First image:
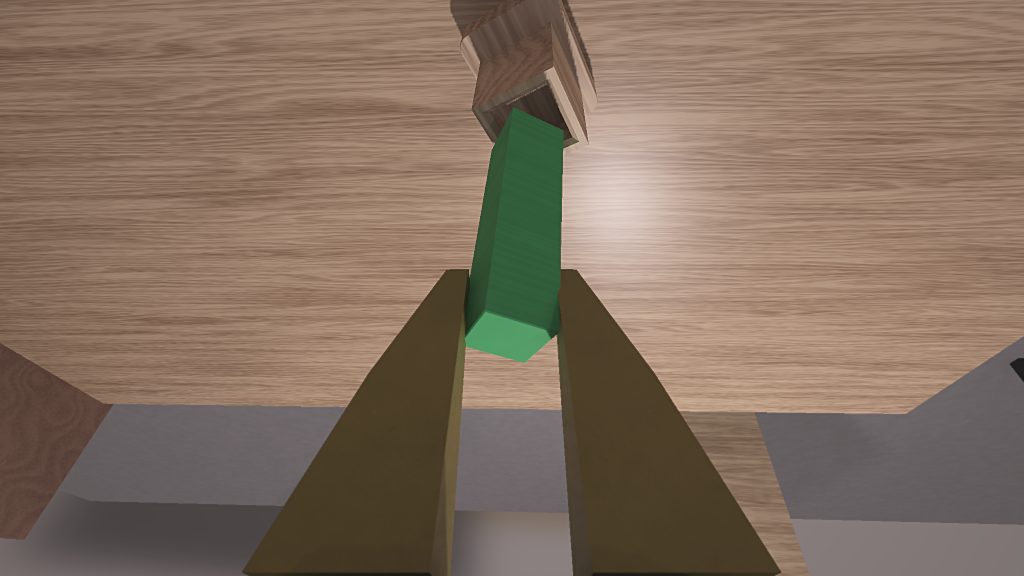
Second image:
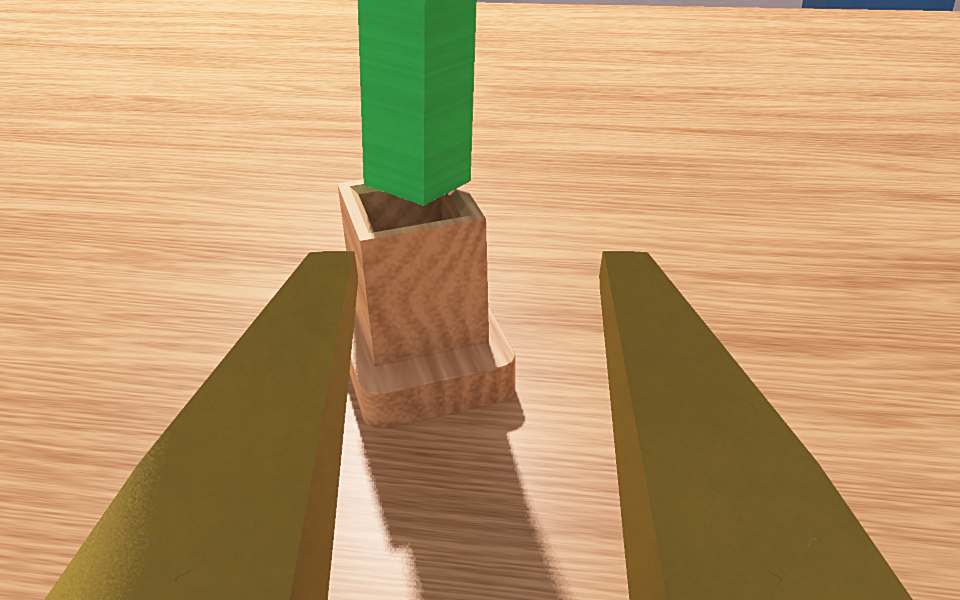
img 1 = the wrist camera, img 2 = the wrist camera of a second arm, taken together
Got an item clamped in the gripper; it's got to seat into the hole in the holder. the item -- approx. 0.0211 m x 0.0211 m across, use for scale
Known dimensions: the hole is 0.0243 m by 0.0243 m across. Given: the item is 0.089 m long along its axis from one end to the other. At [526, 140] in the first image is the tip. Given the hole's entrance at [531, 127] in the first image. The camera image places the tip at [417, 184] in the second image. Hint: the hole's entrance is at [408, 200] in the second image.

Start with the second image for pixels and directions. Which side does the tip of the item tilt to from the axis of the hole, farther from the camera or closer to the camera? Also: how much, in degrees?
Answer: closer, 3.4 degrees

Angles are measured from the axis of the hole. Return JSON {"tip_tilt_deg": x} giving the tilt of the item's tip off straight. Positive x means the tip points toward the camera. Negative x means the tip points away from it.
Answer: {"tip_tilt_deg": 3.4}

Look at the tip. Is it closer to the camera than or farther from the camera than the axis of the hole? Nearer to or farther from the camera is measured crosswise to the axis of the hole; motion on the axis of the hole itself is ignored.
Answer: farther

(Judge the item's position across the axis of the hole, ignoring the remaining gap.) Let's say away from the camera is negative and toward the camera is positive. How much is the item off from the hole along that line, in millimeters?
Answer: -2.7 mm

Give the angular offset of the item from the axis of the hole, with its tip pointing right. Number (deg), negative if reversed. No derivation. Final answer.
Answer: -3.9

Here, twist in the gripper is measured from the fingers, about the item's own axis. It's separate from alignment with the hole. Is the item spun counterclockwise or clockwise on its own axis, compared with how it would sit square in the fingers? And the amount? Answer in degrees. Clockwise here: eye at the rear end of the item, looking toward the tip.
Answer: clockwise, 24.0 degrees
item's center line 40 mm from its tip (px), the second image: [417, 39]
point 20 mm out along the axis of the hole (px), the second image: [403, 133]
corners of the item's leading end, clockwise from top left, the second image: [363, 185], [412, 163], [470, 182], [423, 206]
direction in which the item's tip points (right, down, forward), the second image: [-0.04, 0.86, 0.51]
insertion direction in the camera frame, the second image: [0.03, 0.83, 0.56]
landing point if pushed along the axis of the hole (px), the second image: [418, 195]
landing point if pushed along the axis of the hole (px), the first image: [526, 135]

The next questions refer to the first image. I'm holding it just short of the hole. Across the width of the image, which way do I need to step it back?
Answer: To the right.

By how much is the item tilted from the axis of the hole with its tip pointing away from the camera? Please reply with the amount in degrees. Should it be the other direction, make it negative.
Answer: -4.3

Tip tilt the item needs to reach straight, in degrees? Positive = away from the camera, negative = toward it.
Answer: +4.3°
